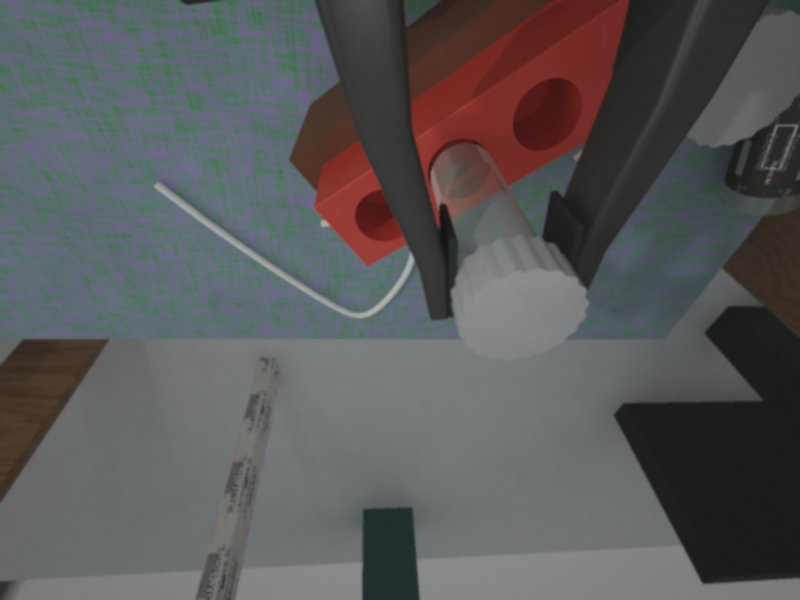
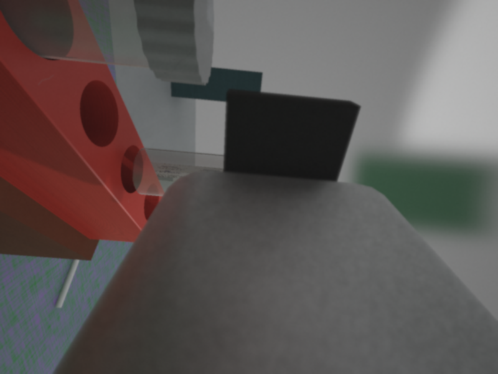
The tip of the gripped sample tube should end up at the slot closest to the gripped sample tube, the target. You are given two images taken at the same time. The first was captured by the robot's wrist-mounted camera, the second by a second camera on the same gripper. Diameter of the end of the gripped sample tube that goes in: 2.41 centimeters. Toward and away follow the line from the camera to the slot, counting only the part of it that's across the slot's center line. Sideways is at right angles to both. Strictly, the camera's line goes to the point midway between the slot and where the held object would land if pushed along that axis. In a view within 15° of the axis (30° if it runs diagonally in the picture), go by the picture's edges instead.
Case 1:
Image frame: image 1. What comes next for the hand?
Shift the gripped sample tube 1 mm farther from the camera. Then slide it straight in.
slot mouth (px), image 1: (459, 170)
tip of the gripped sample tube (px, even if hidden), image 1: (461, 173)
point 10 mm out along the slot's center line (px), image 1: (463, 182)
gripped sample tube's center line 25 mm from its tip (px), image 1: (474, 206)
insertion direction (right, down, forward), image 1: [-0.06, -0.67, 0.74]
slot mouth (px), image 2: (133, 169)
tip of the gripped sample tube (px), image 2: (142, 171)
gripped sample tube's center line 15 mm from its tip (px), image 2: (171, 173)
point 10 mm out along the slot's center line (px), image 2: (152, 171)
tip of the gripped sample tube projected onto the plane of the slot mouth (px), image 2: (132, 170)
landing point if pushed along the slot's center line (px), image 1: (459, 168)

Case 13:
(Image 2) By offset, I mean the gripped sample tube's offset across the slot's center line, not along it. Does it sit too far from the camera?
No.
